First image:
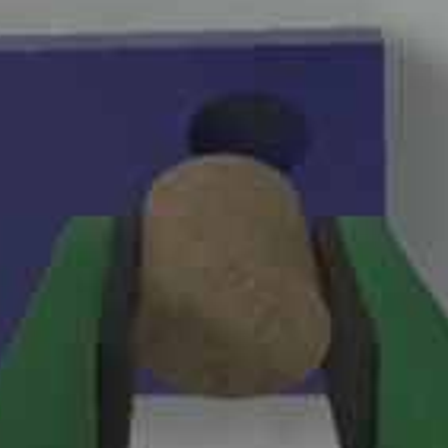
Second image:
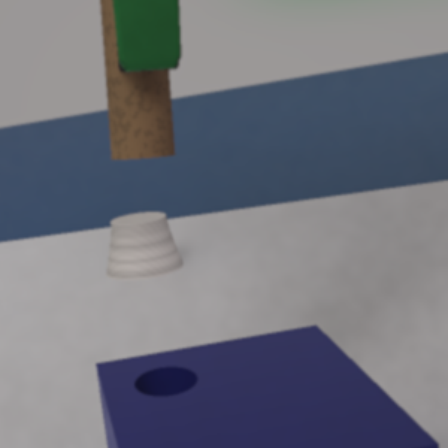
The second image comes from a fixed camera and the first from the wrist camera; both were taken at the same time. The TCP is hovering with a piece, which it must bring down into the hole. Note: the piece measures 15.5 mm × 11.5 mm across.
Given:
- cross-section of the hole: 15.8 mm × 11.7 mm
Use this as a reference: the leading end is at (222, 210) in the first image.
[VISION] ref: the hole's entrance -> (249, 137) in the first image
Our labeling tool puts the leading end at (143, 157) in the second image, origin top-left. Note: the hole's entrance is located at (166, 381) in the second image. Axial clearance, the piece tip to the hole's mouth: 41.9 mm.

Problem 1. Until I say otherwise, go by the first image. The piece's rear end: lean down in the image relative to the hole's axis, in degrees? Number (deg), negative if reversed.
4

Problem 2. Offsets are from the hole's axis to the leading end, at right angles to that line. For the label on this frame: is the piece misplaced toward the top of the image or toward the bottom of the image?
Bottom

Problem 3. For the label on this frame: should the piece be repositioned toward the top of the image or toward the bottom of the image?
Top

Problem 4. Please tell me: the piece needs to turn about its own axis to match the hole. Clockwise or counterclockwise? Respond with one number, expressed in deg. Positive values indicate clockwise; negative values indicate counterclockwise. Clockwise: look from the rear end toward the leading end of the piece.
-2

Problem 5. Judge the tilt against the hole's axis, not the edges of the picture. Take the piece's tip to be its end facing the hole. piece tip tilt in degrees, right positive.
-6

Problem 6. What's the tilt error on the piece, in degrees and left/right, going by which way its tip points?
6° left
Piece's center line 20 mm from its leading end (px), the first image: (226, 268)
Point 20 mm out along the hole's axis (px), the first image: (237, 162)
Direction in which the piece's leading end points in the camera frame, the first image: [0.00, -0.22, 0.97]
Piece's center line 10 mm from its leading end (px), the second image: (139, 101)
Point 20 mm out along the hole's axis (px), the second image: (152, 276)
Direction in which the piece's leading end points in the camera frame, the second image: [0.07, 1.00, 0.01]
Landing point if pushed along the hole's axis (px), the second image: (172, 379)
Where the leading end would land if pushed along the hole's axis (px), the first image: (249, 147)
